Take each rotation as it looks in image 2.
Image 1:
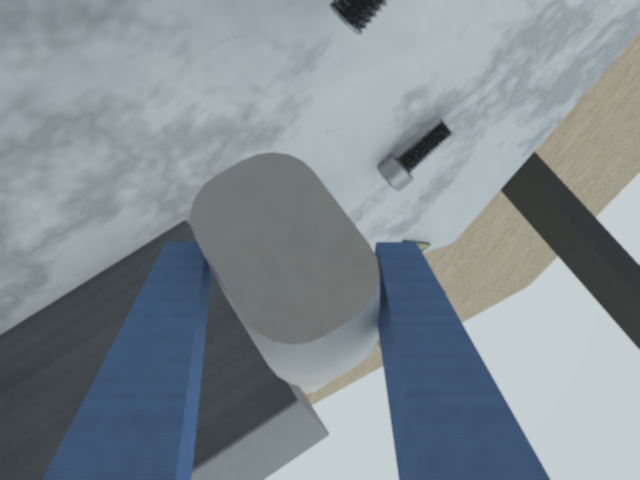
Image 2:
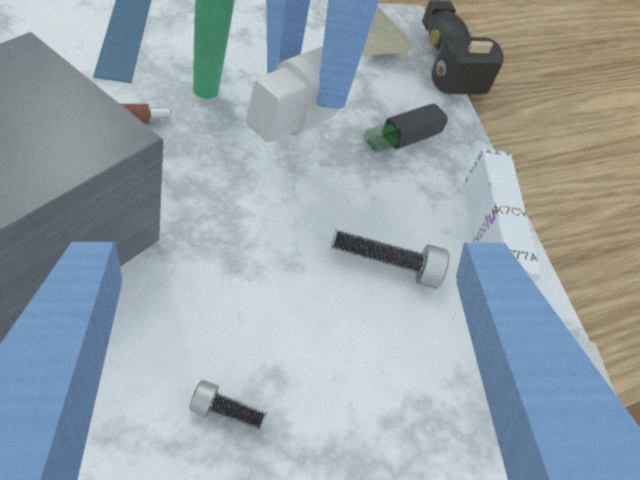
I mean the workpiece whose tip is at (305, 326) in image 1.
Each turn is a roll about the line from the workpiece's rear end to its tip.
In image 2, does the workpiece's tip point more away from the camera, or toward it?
toward
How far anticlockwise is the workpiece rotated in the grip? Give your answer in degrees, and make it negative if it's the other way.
-30.8
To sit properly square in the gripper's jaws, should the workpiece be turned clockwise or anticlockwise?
anticlockwise
